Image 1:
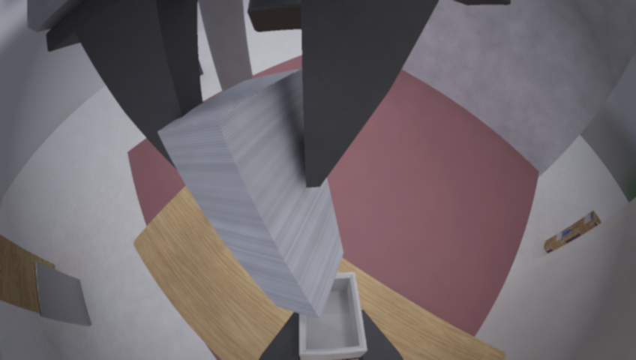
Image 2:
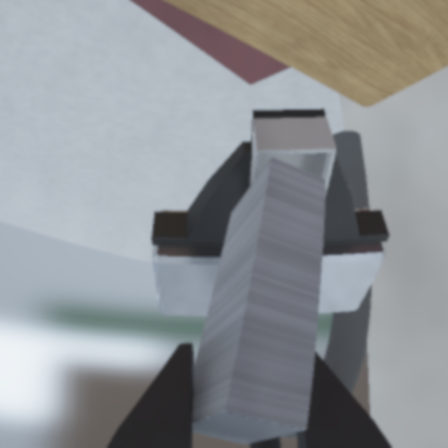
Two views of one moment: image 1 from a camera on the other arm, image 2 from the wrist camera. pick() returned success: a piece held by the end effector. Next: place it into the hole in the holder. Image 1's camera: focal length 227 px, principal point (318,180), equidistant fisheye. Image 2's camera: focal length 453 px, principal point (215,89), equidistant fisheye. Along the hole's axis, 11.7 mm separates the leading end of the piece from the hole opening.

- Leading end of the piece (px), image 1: (311,279)
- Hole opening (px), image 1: (330,310)
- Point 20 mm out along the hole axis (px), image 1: (332,291)
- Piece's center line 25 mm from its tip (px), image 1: (294,244)
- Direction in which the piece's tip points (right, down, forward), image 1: [0.20, 0.79, 0.58]
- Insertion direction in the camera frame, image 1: [0.00, 0.81, 0.59]
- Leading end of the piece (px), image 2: (276,197)
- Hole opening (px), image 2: (291,190)
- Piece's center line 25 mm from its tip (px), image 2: (266,260)
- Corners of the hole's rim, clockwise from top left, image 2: (264,156), (328,154), (314,218), (258,220)
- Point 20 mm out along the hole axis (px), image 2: (298,234)
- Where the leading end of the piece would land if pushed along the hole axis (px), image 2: (272,171)
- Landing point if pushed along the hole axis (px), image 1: (312,291)

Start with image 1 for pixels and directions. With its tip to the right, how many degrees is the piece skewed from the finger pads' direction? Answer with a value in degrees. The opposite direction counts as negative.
+12

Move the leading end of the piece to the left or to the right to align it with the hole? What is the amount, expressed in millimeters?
8.3 mm right

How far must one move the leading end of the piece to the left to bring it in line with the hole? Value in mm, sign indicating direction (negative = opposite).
-8.3

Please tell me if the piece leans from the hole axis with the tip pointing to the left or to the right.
Right

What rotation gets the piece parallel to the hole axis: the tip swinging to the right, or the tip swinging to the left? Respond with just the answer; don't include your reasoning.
Left

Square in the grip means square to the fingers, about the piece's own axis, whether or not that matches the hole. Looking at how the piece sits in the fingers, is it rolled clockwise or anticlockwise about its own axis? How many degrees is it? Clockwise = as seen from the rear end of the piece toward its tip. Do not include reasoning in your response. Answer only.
22° clockwise

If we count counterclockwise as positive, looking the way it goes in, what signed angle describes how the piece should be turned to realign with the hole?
22°

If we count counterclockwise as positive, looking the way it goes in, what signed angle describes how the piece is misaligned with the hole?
-22°

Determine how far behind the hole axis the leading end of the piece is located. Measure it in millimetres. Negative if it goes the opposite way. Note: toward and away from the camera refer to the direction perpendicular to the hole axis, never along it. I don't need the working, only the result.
+9.5

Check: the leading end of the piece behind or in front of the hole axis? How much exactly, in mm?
9.5 mm behind
